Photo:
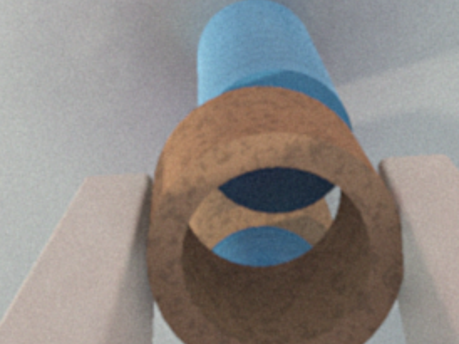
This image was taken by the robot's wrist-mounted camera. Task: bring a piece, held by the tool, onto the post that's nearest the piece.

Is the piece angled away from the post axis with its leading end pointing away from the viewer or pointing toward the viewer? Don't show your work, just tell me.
Away
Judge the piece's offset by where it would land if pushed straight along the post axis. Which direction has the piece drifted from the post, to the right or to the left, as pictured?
It has drifted to the left.
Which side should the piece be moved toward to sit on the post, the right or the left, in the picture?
right
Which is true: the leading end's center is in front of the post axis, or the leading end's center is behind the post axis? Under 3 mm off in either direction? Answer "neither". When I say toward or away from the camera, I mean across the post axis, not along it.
Behind
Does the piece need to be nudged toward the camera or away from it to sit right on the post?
Toward it
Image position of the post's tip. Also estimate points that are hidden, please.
(276, 143)
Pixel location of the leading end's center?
(261, 190)
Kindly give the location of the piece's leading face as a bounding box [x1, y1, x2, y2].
[153, 86, 368, 292]
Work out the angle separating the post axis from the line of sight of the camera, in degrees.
24.3
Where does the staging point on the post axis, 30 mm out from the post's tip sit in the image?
(321, 324)
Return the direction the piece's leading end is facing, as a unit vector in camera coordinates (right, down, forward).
[-0.02, -0.12, 0.99]
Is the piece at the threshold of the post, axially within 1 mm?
Yes
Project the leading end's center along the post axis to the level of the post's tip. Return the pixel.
(260, 186)
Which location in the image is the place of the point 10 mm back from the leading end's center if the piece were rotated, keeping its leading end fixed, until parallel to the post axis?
(270, 241)
